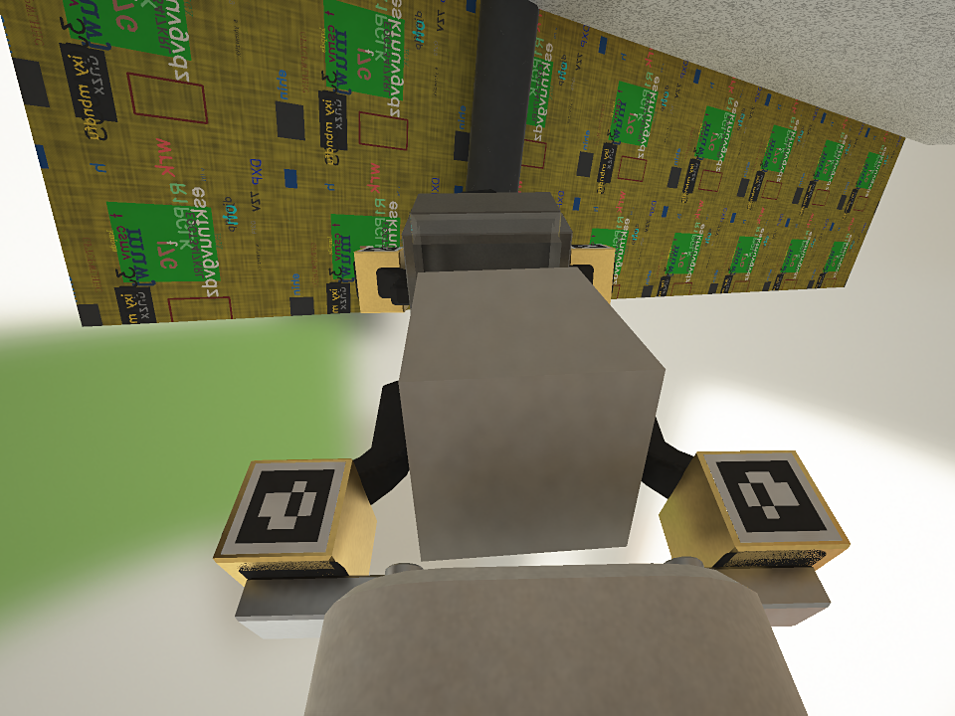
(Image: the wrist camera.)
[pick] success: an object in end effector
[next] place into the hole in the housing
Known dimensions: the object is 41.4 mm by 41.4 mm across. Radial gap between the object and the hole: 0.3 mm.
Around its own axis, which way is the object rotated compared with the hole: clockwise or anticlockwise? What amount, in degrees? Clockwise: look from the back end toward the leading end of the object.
0 deg

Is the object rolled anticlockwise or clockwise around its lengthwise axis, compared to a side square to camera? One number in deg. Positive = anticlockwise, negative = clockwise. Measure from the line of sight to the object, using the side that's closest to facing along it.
-12

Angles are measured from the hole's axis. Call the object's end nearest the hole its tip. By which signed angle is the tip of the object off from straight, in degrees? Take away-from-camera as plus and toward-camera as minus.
+5°

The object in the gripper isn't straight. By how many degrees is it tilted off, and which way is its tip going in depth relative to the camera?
5°, tip away from the camera

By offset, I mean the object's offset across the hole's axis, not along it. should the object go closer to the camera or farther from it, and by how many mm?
closer to the camera, 2 mm

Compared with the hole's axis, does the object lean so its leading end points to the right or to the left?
Left

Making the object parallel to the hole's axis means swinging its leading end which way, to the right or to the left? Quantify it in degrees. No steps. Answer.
Right, 4 deg

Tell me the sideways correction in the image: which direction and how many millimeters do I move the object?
Left, 2 mm

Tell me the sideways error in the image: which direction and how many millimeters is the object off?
Right, 2 mm

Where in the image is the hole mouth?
(487, 310)

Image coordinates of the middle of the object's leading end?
(498, 341)

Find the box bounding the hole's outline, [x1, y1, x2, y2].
[412, 242, 561, 367]

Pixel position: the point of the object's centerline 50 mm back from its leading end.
(525, 461)

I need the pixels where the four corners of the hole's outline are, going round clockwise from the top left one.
(412, 244), (561, 242), (550, 365), (425, 367)

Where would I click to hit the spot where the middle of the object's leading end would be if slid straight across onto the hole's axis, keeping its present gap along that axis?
(489, 336)

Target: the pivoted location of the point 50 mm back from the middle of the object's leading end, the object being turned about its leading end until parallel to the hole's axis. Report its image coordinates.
(509, 479)

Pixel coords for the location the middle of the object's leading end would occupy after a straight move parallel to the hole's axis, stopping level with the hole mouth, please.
(495, 315)
